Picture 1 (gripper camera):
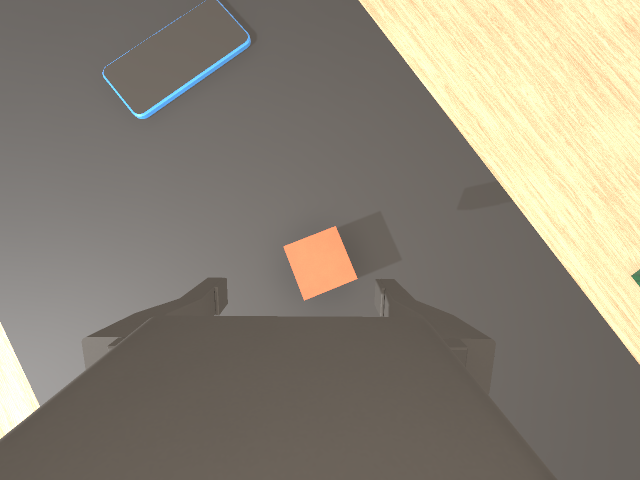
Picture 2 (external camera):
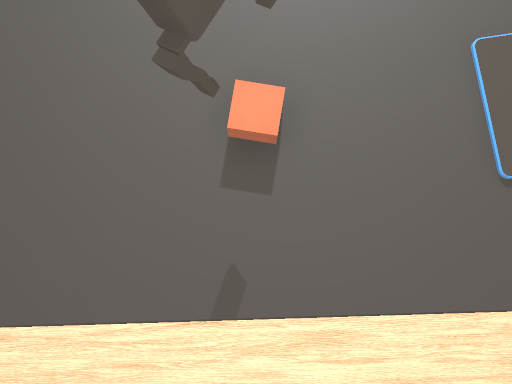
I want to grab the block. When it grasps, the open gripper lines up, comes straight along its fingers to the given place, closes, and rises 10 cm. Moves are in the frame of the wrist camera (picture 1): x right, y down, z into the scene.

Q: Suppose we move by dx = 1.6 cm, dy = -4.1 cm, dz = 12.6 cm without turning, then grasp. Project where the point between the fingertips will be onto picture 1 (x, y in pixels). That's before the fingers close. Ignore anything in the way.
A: (325, 226)

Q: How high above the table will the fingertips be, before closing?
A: 2.7 cm

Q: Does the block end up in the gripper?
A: No.

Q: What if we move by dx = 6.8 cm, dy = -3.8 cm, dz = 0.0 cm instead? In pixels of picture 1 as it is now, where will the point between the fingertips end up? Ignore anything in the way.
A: (424, 222)

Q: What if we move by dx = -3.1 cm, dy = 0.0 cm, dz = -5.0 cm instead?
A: (211, 313)
